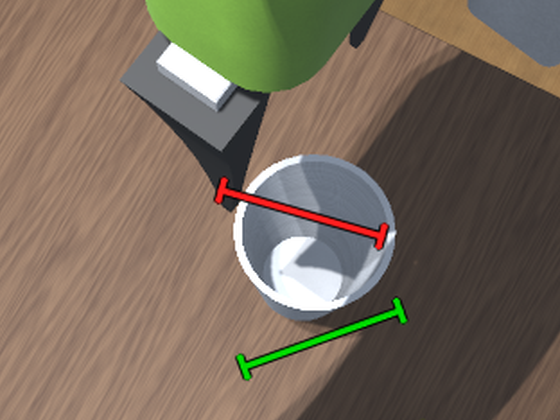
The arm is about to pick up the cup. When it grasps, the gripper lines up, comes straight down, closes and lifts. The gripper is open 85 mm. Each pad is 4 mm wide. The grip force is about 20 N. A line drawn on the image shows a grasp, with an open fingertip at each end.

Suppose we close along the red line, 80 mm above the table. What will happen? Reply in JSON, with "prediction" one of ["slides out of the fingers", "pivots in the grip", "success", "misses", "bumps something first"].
{"prediction": "bumps something first"}
